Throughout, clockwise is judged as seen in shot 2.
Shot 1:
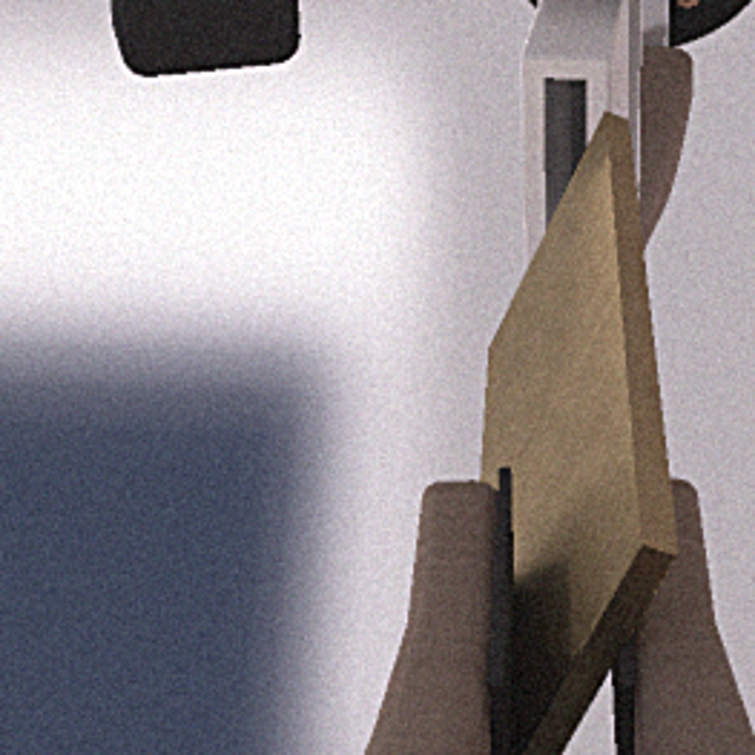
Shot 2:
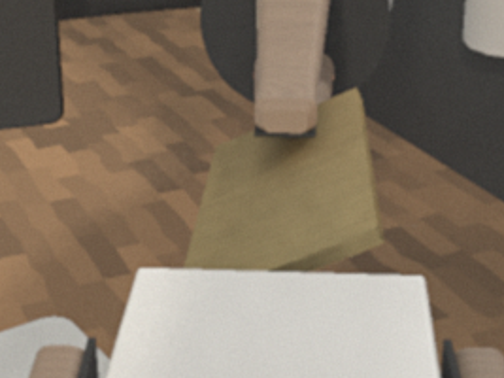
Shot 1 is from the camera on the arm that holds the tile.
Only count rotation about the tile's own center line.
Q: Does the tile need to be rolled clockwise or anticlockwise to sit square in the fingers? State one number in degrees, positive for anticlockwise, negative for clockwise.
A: -24
